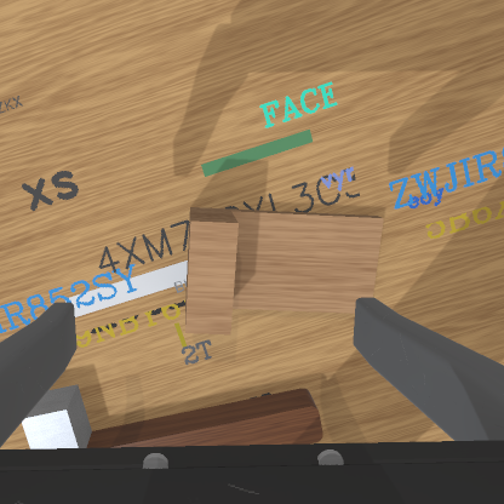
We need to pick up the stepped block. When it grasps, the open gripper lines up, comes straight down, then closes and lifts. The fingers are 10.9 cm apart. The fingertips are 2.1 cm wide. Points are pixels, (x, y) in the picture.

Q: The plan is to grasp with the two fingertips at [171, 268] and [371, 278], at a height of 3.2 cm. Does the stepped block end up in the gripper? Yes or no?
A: Yes
